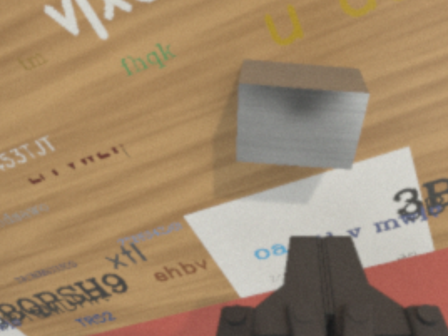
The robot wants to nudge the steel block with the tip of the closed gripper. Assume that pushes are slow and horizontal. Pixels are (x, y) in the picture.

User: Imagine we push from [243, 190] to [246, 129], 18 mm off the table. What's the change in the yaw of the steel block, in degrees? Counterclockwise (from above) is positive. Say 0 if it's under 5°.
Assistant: -30
